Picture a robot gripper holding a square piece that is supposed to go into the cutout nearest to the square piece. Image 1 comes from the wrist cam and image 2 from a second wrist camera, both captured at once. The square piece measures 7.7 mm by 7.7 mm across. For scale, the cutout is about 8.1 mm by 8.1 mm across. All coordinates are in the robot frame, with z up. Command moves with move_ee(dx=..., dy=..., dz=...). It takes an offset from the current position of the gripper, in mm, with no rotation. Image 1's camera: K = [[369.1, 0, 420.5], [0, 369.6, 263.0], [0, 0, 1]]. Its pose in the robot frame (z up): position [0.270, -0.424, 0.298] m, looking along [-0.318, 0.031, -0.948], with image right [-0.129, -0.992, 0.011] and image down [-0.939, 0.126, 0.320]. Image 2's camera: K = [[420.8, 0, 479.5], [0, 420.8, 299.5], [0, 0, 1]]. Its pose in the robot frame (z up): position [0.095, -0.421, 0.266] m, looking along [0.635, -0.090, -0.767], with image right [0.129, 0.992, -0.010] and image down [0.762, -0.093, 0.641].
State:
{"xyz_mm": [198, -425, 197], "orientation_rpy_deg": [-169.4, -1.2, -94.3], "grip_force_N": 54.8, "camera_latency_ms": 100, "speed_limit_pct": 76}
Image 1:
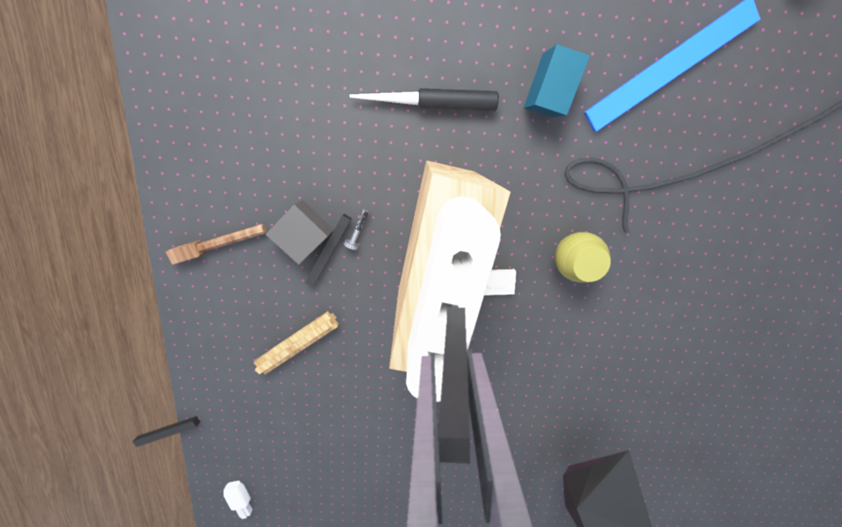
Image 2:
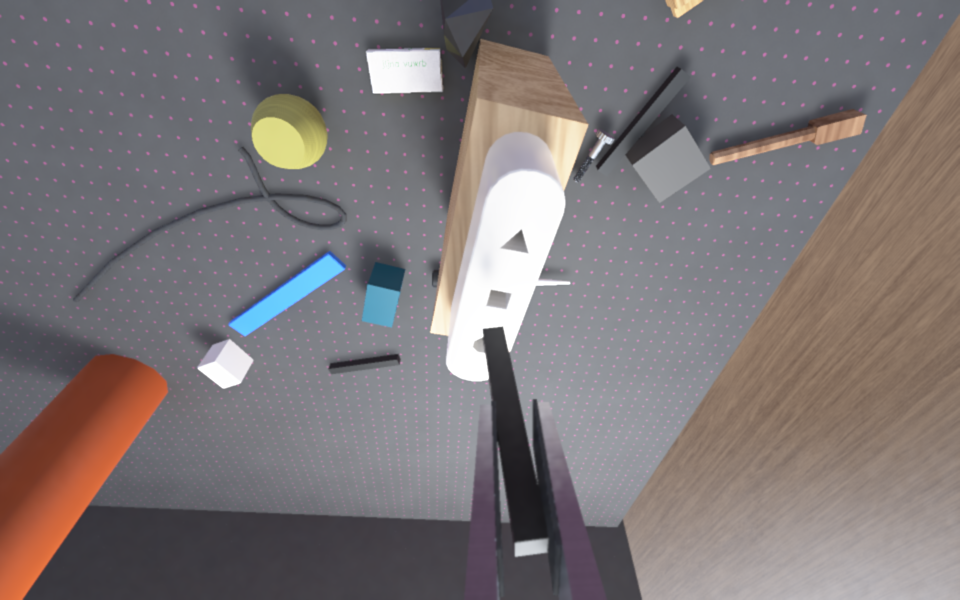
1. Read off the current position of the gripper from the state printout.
[198, -425, 197]

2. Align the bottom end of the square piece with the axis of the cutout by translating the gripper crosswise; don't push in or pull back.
move_ee(dx=-5, dy=3, dz=0)
